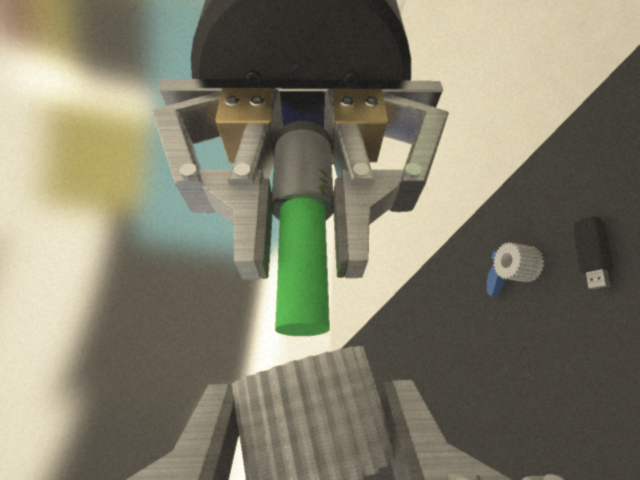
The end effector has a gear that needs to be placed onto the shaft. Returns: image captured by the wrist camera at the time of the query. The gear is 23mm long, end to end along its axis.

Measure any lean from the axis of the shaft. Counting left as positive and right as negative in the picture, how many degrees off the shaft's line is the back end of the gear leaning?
-14.1°
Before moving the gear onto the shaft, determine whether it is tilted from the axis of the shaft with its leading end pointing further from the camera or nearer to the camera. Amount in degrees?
Nearer, 2.8 degrees
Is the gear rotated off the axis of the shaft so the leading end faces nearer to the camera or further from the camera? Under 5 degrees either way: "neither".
neither
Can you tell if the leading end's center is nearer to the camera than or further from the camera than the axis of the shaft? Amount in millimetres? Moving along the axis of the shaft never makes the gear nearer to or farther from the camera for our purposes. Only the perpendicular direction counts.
Further, 5.8 mm
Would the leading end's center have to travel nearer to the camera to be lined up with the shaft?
Yes
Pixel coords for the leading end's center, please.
(299, 366)
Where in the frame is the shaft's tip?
(302, 330)
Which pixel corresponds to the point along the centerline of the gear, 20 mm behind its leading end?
(320, 457)
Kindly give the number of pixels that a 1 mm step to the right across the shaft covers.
4.0
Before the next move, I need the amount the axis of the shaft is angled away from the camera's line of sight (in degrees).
76.3 degrees
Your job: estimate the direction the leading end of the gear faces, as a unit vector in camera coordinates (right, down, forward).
[-0.26, -0.87, 0.42]
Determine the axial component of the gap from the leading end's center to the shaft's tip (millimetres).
7.6 mm
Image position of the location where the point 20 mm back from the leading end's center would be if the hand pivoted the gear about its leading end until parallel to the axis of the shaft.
(299, 462)
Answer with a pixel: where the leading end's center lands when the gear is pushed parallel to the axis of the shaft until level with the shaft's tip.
(300, 335)
